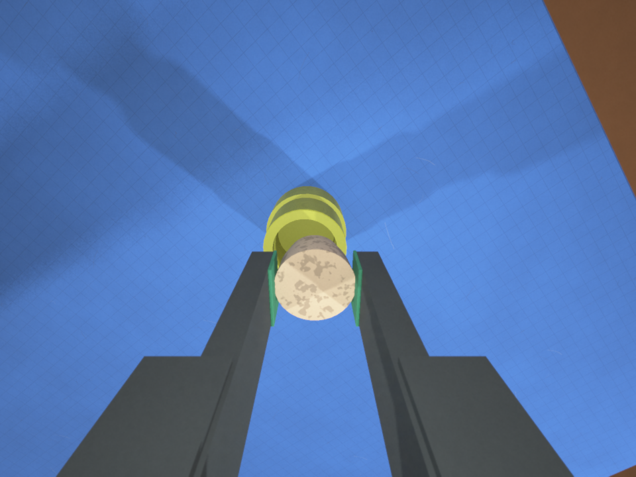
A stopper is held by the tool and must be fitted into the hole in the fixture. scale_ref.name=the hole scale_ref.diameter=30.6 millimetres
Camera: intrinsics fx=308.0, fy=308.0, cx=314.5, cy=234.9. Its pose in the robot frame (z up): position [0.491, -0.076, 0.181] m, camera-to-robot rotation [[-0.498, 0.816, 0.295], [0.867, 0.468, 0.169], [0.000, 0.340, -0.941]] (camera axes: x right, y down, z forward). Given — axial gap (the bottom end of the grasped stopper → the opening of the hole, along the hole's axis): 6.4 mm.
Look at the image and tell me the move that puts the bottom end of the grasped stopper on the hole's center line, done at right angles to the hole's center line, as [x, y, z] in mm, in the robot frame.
[0.1, -5.0, 0.0]
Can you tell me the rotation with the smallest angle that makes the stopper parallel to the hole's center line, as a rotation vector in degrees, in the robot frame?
[2, -1, 0]
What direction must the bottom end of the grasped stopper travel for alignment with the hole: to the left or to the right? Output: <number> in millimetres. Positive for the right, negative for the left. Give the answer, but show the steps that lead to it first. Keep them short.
Leading end at x=314, y=260, hole at x=304, y=250
Gap along the axis ≈ 6.4 mm
Pushed straight in, it lands at x=314, y=254
Its miss has a component of 9.5 px to the right
Scale that way ≈ 2.1 px/mm
Offset = 9.5 / 2.1 = 4.5 mm
Answer: -4.5
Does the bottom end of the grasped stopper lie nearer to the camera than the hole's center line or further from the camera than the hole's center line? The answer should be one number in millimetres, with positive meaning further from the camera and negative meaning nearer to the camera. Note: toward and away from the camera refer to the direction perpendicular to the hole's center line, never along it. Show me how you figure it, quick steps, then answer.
Leading end at x=314, y=260, hole at x=304, y=250
Gap along the axis ≈ 6.4 mm
Pushed straight in, it lands at x=314, y=254
Its miss has a component of 4.3 px further from the camera
Scale that way ≈ 1.94 px/mm
Offset = 4.3 / 1.94 = 2.2 mm
Answer: 2.2
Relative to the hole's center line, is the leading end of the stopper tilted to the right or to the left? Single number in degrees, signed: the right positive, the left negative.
-1
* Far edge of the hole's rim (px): x=303, y=278
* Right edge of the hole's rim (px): x=337, y=251
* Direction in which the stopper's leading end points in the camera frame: [-0.02, -0.37, 0.93]
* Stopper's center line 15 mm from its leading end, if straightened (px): x=314, y=275
